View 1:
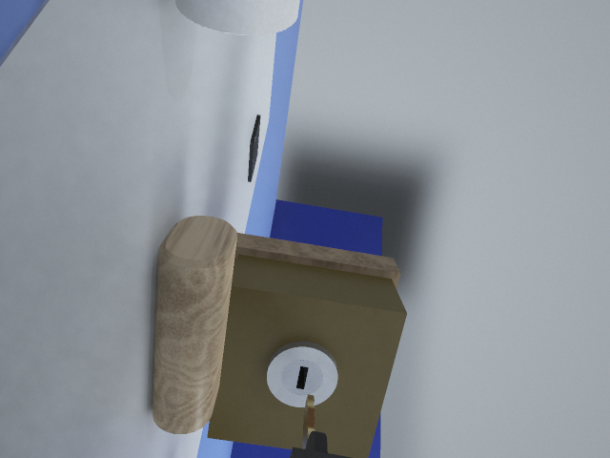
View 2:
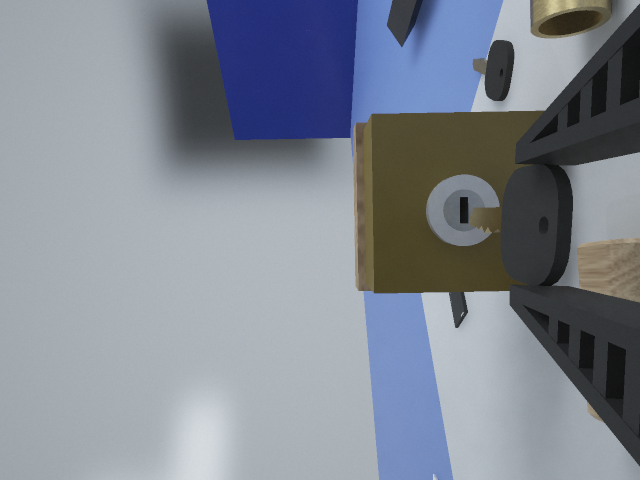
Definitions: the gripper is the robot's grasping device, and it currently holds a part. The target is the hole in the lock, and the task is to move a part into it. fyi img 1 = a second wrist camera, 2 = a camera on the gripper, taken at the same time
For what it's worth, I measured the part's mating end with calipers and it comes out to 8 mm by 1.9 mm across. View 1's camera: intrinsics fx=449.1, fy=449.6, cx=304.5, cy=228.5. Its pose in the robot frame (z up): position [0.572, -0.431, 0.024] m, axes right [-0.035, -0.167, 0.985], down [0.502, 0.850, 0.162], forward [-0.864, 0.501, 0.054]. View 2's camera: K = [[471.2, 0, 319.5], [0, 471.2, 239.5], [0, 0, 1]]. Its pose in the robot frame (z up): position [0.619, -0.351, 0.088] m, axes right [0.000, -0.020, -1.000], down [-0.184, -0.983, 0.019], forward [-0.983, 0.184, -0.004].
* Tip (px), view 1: x=309, y=398
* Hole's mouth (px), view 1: x=302, y=377
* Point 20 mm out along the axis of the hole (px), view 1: x=302, y=420
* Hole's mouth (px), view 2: x=464, y=210
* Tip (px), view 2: x=472, y=220
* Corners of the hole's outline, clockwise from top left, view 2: x=459, y=197, x=468, y=197, x=468, y=223, x=460, y=223
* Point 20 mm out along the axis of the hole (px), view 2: x=485, y=208
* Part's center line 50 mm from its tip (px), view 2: x=564, y=226
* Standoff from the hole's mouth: 14 mm
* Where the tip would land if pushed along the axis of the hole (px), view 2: x=458, y=221
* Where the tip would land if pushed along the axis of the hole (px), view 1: x=309, y=369

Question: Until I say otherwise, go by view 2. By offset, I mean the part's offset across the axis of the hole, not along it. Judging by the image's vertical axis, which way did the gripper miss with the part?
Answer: Down

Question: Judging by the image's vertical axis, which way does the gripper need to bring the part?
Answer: Up

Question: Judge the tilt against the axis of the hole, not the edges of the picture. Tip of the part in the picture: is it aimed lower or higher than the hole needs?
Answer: higher

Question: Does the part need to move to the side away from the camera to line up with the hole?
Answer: Yes

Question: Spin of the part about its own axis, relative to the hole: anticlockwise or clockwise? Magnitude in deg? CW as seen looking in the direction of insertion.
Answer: Clockwise, 3°

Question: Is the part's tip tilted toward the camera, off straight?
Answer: Yes.
